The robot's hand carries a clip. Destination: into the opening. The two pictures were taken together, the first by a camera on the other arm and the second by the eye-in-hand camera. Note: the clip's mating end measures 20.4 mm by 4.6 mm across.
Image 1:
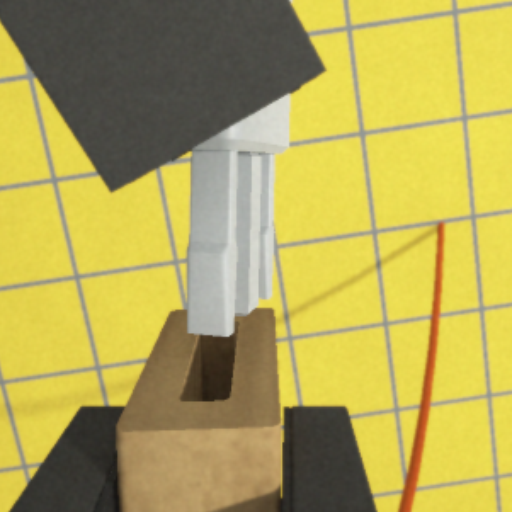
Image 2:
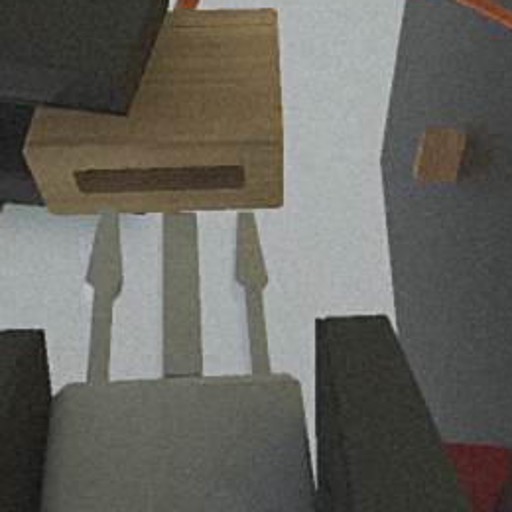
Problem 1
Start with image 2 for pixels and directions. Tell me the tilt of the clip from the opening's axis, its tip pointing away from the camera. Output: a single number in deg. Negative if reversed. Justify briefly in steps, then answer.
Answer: Tip at (176, 219)
20 mm back along its center line: (179, 398)
If it were straight, that would be at (160, 398)
The difference has a component of 1.3 px away from the camera
At about 3.57 px/mm, that's 1.3 / 3.57 = 0.4 mm
Its rear end leans asin(0.4 / 20) = 1° that way, so its tip points toward the camera
=> -1
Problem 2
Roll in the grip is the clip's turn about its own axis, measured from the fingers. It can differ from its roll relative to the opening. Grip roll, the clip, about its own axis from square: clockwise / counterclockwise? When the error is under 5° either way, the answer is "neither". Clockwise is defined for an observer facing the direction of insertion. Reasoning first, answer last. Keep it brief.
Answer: Across its tip, its midline runs from (98, 218) to (250, 221)
Square in the fingers, that would run from (100, 228) to (252, 211)
So it's rolled about 15° clockwise
=> clockwise
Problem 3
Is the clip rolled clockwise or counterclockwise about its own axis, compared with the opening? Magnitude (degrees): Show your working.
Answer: Across its tip, its midline runs from (98, 218) to (250, 221)
Matched to the opening, that would run from (100, 228) to (252, 211)
So it's rolled about 15° clockwise
=> clockwise, 15°
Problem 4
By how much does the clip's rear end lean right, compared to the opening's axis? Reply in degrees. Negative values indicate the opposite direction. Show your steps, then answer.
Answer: Tip at (176, 219)
20 mm back along its center line: (179, 398)
If it were straight, that would be at (160, 398)
The difference has a component of 18.9 px right
At about 10.1 px/mm, that's 18.9 / 10.1 = 1.9 mm
Its rear end leans asin(1.9 / 20) = 5° that way, so its tip points left
=> 5
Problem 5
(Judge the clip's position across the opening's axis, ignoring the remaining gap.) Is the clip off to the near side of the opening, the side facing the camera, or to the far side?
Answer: far
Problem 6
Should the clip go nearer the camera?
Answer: Yes
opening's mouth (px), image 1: (213, 354)
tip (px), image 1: (234, 312)
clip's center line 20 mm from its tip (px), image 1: (238, 142)
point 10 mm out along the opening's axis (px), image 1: (211, 269)
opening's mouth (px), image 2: (160, 179)
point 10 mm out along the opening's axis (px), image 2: (152, 254)
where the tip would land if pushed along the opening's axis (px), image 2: (179, 190)
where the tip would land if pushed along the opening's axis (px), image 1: (235, 346)
